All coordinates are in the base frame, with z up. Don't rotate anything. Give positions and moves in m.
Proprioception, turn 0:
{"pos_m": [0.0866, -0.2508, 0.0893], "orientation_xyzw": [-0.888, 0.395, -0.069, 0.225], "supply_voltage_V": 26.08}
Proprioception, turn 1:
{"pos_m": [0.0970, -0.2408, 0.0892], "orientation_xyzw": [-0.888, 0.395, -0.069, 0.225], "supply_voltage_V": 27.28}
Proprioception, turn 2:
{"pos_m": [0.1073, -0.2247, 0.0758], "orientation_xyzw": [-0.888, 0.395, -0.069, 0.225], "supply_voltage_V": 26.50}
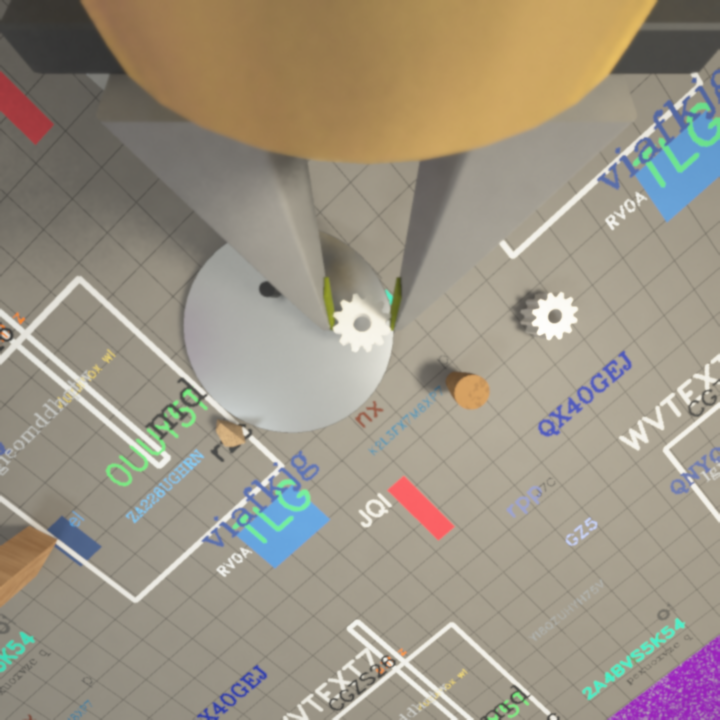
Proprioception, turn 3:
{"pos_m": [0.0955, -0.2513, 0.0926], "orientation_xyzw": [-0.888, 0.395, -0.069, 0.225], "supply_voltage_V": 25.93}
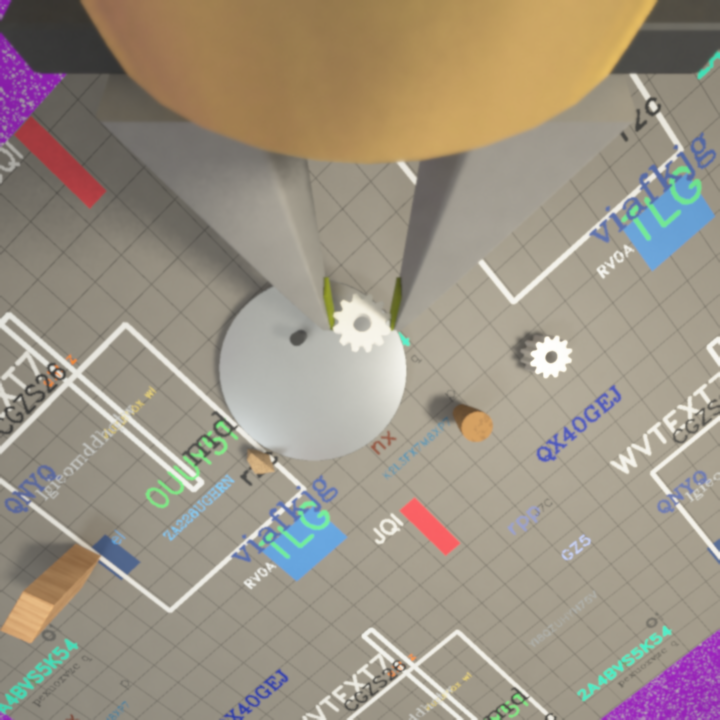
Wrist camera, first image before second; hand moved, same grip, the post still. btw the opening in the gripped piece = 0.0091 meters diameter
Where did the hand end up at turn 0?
[0.0866, -0.2508, 0.0893]
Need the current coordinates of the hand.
[0.0955, -0.2513, 0.0926]
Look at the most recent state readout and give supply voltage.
25.93 V
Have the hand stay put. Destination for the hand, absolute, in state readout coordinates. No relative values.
[0.0955, -0.2513, 0.0926]
